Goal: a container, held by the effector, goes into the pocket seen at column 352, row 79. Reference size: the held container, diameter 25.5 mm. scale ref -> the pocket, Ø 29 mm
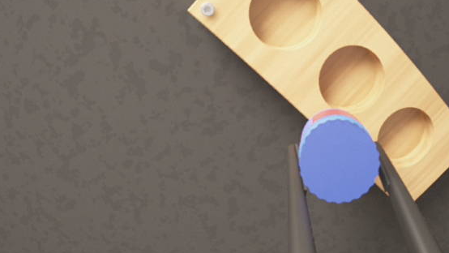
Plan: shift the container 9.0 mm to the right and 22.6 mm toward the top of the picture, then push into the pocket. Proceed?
No. Swing the container's back end 12.4° to the right and 10.6° toward the bottom of the picture, pivoting on its leading end. Then make that move, and push it straight in.
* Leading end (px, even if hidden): [333, 139]
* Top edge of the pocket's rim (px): [354, 44]
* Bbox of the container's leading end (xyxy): [306, 113, 359, 165]
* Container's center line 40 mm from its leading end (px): [339, 163]
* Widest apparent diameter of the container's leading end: 53 px
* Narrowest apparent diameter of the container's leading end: 52 px
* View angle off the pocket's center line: 21.7°
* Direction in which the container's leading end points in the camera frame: [0.20, -0.14, 0.97]
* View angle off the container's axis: 10.4°
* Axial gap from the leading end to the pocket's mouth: 9.1 mm
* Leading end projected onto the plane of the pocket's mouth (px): [327, 132]
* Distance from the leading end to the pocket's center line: 24.3 mm
